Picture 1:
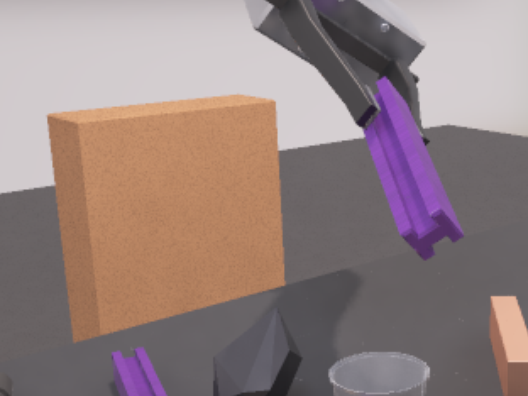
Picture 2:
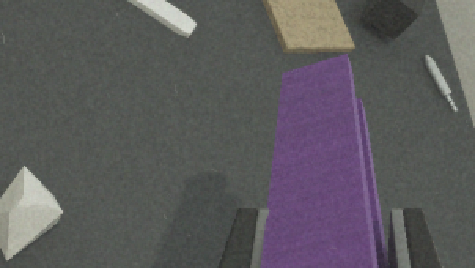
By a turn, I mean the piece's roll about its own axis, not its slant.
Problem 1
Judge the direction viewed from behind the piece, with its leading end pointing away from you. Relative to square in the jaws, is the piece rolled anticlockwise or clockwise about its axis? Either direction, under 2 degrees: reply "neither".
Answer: Anticlockwise
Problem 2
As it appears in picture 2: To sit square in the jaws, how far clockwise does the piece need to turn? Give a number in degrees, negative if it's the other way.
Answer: 17
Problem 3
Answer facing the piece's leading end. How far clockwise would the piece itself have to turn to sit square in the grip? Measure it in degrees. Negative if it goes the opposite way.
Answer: -17
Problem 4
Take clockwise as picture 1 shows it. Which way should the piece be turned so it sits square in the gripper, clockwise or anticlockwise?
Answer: Anticlockwise
